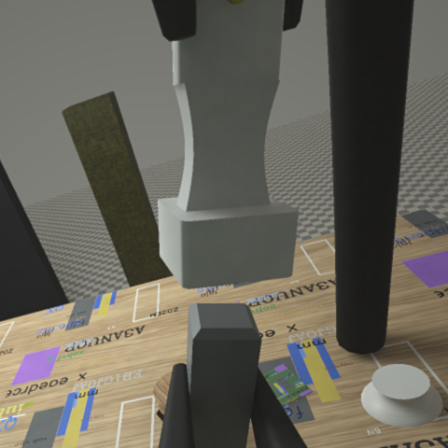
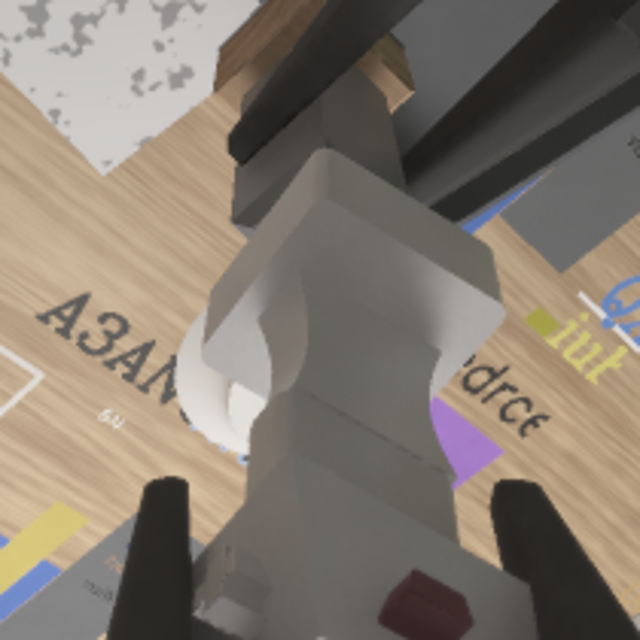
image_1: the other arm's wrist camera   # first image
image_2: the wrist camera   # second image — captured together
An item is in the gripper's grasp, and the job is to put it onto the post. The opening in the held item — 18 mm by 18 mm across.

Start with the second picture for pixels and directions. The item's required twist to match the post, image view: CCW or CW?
CW
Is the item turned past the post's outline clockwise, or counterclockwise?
counterclockwise
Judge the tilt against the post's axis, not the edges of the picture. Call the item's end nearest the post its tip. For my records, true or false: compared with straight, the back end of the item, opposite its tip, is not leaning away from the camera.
False
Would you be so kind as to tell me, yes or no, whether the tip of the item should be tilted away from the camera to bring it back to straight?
Yes
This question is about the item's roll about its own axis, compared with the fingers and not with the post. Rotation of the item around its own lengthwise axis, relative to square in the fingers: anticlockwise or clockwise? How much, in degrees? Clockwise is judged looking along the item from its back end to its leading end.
31 deg clockwise
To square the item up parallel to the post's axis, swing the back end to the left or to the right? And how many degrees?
2 deg right
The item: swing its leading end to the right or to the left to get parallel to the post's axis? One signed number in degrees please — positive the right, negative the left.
-2
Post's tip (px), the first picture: (223, 315)
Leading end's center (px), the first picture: (220, 265)
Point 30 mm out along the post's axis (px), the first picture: (234, 197)
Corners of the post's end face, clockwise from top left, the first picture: (196, 303), (244, 303), (253, 328), (200, 328)
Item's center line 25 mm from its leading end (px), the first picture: (224, 151)
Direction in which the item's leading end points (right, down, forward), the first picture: [0.04, 0.90, 0.44]
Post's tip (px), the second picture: (322, 228)
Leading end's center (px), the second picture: (347, 275)
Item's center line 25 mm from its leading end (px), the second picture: (350, 389)
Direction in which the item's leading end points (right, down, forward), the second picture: [0.13, -0.53, 0.84]
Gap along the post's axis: 15 mm
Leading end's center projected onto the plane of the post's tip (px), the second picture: (343, 229)
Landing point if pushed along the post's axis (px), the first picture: (216, 318)
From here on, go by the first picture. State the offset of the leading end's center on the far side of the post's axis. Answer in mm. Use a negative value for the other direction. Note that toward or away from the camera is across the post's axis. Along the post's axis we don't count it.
-2
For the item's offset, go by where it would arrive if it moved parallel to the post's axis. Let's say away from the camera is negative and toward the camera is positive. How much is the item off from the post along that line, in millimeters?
+2 mm
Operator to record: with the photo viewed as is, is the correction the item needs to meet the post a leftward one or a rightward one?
Rightward
